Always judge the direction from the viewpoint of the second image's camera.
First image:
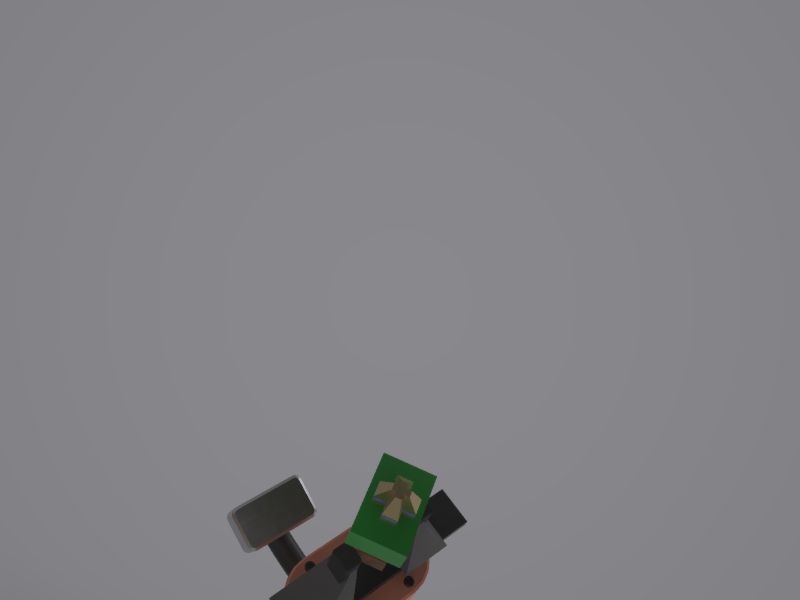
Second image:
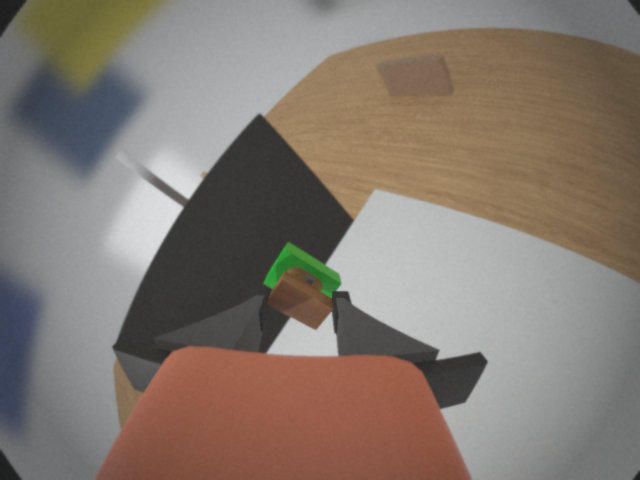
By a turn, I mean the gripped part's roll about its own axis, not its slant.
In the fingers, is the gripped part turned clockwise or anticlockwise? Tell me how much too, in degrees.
32° clockwise
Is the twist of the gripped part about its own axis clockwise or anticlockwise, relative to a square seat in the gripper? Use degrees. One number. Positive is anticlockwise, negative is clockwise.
-32
